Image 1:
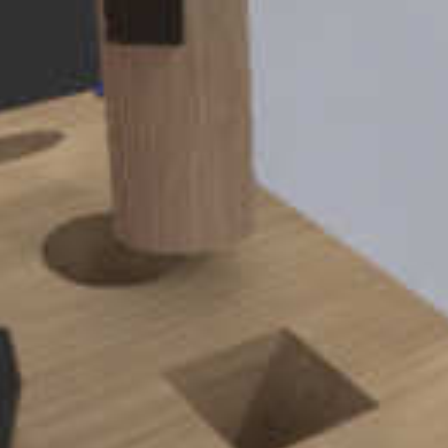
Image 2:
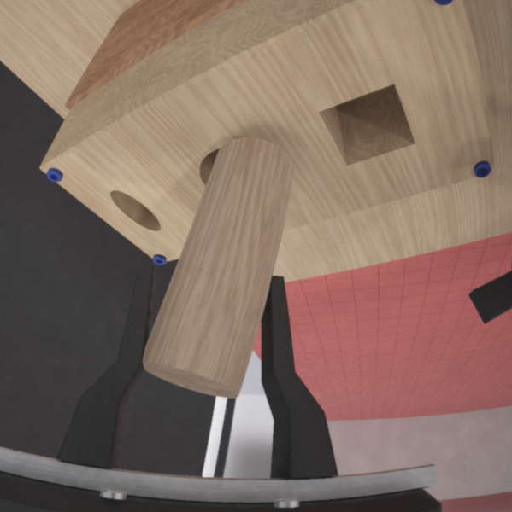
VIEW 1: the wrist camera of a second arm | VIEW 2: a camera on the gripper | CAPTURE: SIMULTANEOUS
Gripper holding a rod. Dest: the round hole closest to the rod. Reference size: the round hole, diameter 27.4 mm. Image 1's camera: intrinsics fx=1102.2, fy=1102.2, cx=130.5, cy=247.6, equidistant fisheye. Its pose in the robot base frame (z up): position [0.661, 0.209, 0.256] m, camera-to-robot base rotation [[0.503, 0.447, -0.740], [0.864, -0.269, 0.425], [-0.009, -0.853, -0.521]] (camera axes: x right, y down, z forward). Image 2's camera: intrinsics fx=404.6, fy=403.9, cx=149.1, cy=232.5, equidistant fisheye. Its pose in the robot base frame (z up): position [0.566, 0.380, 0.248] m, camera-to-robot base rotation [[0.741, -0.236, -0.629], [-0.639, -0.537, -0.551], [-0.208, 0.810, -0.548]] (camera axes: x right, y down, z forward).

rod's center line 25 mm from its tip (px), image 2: [237, 231]
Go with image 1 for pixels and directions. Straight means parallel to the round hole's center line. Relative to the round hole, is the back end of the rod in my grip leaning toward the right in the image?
No
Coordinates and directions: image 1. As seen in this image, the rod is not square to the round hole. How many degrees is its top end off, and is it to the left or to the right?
3 degrees, to the left
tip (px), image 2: [255, 166]
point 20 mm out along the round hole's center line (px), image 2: [232, 219]
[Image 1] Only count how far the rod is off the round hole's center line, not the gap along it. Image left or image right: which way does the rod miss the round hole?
Image right
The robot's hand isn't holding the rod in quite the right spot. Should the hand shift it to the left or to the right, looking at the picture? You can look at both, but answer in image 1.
It should shift it to the left.
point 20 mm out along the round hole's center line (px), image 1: [111, 153]
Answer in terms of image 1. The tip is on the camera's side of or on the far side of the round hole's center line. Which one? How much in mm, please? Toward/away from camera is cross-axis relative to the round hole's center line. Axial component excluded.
6.5 mm to the camera's side
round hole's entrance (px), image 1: [113, 248]
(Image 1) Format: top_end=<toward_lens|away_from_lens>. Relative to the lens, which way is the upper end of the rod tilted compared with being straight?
top_end=away_from_lens
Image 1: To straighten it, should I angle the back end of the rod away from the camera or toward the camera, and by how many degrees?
Toward the camera, 9 degrees
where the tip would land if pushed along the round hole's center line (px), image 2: [256, 148]
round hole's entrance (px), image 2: [237, 174]
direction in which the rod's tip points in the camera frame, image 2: [0.35, -0.82, 0.45]
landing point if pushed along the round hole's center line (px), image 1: [184, 266]
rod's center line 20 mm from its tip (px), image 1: [179, 119]
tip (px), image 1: [184, 226]
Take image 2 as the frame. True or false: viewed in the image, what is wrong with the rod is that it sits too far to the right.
True
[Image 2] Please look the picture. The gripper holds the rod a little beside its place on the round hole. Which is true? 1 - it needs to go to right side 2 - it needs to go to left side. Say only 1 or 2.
2
